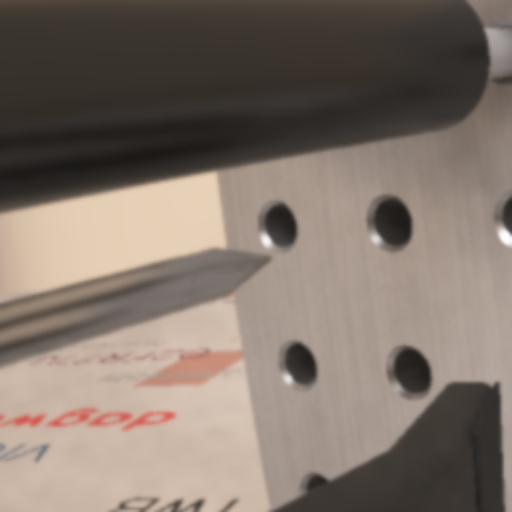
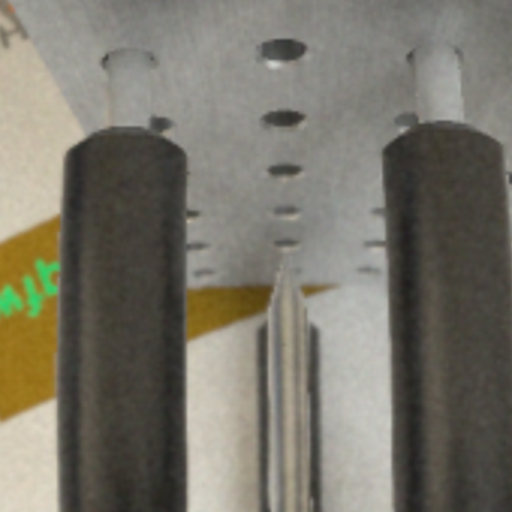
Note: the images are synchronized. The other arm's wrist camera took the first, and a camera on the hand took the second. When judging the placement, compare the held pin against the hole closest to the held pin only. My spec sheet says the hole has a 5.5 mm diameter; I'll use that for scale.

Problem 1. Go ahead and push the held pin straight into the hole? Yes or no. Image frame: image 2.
Yes. It's lined up and straight, so guide it straight in.
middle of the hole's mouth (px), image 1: [389, 223]
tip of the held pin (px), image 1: [269, 257]
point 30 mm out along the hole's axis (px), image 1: [200, 276]
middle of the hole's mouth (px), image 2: [283, 121]
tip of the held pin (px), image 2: [286, 255]
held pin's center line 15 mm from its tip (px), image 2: [288, 365]
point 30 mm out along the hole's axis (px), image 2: [287, 325]
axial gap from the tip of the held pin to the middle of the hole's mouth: 0.0203 m
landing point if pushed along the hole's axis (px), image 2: [284, 121]
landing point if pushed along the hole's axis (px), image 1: [389, 224]
